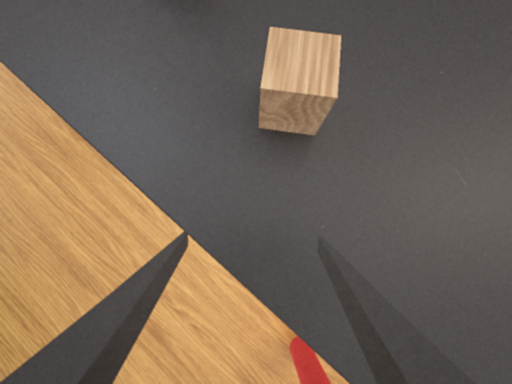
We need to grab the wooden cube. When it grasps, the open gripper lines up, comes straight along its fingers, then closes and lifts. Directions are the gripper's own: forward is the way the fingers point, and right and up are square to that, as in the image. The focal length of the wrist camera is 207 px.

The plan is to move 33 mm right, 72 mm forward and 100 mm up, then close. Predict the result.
It's held firmly, and lifts cleanly.

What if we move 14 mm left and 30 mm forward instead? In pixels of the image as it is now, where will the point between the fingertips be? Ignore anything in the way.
(236, 221)

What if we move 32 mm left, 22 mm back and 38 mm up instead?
(194, 196)

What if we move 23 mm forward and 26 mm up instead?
(255, 193)

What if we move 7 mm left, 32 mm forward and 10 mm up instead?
(245, 209)
